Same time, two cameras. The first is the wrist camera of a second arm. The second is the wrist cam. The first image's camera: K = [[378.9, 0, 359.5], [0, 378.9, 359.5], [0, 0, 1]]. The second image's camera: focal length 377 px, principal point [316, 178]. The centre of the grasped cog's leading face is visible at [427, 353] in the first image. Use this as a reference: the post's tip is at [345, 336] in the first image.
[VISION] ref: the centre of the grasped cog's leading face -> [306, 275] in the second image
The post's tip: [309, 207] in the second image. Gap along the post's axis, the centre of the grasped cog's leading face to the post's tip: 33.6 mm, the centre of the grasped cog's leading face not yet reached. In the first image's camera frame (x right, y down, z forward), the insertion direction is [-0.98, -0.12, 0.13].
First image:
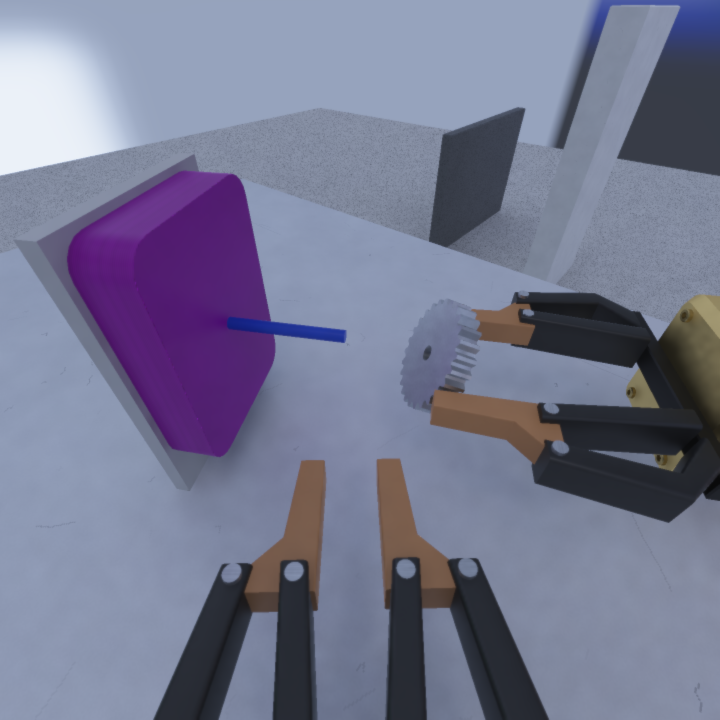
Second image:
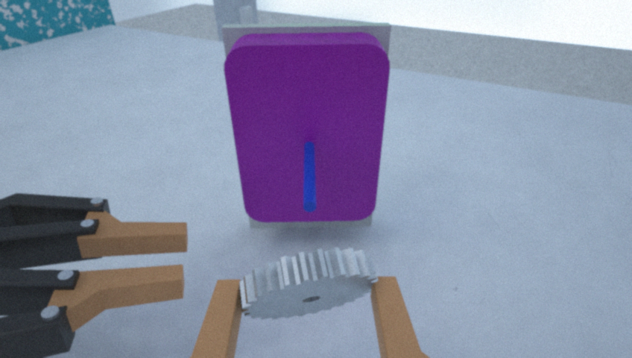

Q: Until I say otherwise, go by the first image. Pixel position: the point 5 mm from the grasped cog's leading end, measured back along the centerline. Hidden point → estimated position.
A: [437, 356]

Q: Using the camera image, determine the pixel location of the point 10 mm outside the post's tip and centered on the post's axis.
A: [369, 339]

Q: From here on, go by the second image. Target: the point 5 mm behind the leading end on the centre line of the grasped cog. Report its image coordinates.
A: [309, 289]

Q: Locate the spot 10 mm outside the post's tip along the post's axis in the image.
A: [309, 223]

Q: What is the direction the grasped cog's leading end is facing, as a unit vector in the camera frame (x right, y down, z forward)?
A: [-0.20, -0.84, 0.51]

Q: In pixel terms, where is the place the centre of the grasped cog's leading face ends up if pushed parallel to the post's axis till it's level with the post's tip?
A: [306, 211]

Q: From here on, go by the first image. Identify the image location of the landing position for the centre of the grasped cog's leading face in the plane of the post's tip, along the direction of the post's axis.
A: [344, 343]

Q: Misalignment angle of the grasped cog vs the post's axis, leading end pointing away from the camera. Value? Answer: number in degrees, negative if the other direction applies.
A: -24

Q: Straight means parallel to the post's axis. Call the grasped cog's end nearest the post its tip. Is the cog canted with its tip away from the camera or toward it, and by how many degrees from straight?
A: Tip toward the camera, 24°

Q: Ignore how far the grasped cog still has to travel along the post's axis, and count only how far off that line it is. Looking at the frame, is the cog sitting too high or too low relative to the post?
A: Too low

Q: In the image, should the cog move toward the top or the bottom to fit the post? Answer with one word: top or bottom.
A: top

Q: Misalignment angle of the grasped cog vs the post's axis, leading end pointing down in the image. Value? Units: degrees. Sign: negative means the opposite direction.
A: -11
